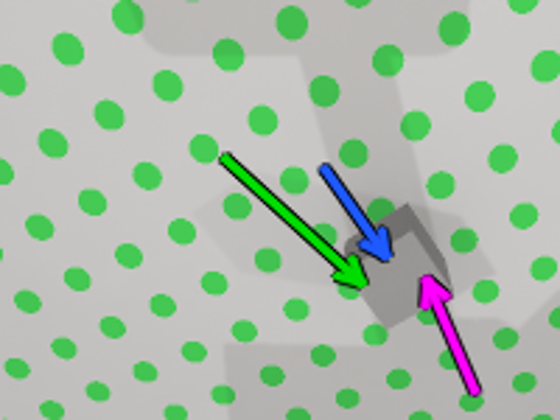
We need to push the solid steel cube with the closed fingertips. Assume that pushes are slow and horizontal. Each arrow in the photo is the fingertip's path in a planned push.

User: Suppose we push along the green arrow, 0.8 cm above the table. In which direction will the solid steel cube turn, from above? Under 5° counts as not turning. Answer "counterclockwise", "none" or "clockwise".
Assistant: counterclockwise
